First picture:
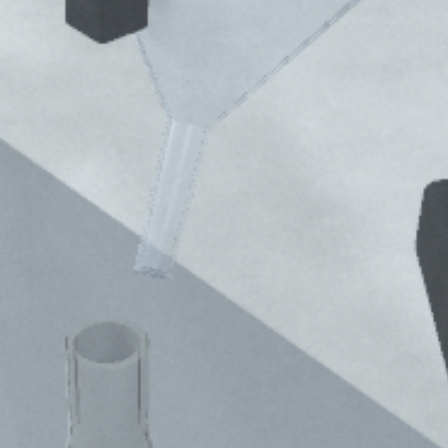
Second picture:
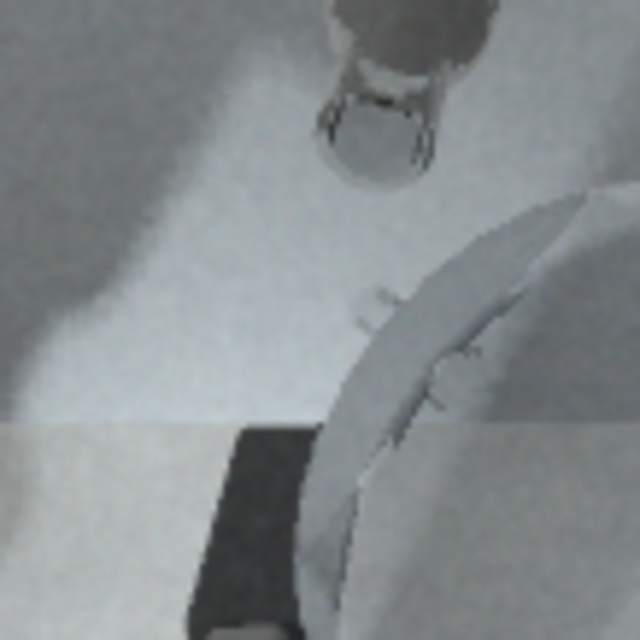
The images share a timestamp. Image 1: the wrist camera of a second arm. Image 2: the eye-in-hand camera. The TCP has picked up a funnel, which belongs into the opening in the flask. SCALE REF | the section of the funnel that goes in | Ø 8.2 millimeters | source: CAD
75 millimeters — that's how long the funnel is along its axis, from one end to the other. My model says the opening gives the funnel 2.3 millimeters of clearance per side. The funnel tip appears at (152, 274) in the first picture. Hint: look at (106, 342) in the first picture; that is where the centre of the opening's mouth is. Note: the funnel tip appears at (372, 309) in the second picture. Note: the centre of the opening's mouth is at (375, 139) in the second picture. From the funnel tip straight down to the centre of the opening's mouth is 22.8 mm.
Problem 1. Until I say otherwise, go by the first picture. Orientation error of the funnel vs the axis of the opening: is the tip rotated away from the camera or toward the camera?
toward
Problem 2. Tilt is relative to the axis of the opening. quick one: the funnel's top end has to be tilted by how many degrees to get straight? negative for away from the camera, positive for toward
+29°
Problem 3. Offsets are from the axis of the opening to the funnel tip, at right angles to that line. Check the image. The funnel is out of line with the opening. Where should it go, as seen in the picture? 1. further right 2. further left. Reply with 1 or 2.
2
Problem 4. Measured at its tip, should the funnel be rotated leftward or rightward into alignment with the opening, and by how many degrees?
Rightward, 15°
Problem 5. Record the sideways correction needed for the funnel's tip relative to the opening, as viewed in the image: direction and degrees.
Right, 15°
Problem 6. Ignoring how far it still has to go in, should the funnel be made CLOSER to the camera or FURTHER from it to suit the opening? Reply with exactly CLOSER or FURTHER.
FURTHER
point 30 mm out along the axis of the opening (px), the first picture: (103, 213)
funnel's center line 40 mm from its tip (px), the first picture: (204, 57)
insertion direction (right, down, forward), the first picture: [0.01, 0.85, 0.53]
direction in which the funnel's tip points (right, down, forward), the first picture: [-0.23, 0.97, 0.05]
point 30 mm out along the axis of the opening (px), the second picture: (343, 254)
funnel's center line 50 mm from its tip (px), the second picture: (545, 448)
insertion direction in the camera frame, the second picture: [-0.02, -0.61, 0.79]
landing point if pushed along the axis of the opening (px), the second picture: (392, 221)
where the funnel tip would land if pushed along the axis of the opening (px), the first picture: (152, 372)
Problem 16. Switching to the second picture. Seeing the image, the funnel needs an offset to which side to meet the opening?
The left
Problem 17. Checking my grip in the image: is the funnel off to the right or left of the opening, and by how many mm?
Right, 5 mm
